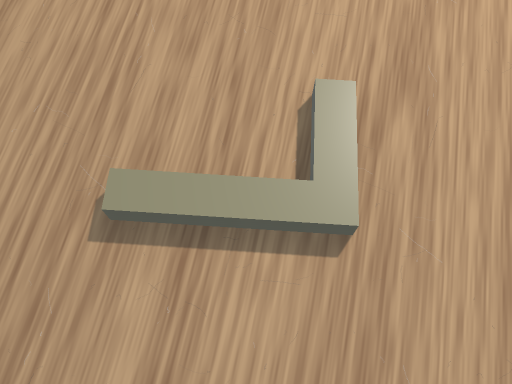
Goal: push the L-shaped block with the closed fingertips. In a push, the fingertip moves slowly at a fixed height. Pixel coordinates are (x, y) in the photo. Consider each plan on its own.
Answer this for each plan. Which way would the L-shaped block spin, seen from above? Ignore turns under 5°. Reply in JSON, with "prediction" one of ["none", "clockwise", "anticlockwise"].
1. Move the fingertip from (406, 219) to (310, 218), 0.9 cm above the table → {"prediction": "clockwise"}
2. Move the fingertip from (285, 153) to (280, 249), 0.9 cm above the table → {"prediction": "clockwise"}
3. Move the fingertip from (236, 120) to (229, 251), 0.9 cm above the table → {"prediction": "anticlockwise"}
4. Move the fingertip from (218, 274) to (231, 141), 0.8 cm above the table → {"prediction": "clockwise"}
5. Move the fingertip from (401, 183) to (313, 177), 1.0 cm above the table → {"prediction": "none"}
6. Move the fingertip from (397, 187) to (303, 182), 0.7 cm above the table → {"prediction": "none"}
